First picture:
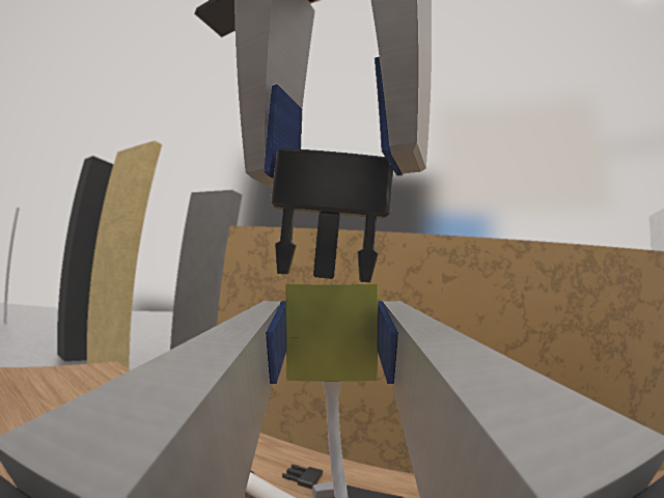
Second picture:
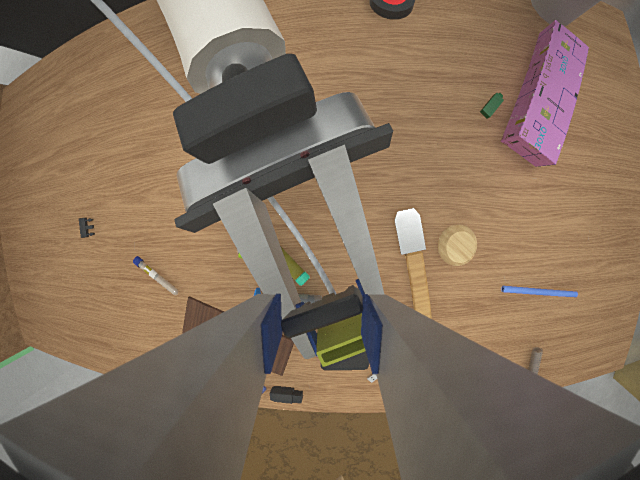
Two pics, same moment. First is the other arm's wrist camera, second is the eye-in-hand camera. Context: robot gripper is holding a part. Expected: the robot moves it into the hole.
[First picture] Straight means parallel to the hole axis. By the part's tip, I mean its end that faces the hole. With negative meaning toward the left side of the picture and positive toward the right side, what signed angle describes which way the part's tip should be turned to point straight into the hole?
+5°

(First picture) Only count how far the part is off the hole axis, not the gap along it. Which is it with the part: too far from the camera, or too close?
Too close to the camera, 28 mm.

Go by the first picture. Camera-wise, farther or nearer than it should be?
Nearer

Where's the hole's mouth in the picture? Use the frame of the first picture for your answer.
(331, 284)

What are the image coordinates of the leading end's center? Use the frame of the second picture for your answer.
(330, 298)

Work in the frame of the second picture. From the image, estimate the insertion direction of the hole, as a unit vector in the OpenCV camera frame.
[0.01, -0.11, 0.99]

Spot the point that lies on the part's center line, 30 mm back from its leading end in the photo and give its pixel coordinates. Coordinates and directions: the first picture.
(334, 162)

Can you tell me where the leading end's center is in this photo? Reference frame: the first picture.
(323, 277)

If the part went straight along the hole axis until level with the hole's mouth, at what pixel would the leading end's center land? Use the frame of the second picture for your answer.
(330, 297)

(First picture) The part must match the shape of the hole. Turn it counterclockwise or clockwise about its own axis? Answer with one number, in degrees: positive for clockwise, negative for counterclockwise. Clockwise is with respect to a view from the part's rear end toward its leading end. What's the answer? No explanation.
-1

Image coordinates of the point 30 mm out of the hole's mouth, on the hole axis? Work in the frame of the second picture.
(354, 382)

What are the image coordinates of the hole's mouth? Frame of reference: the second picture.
(348, 349)

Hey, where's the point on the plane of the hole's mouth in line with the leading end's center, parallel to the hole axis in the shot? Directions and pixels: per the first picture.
(323, 283)

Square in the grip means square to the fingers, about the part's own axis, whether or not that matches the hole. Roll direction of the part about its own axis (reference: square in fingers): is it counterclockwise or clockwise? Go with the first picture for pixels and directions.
Counterclockwise

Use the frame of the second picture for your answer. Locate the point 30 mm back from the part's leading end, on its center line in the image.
(320, 316)

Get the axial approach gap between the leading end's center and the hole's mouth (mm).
2 mm

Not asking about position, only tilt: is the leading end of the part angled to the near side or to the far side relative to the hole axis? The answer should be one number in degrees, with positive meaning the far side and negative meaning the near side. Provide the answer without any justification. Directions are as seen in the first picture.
8

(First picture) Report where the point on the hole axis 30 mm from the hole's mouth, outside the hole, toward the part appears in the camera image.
(331, 200)
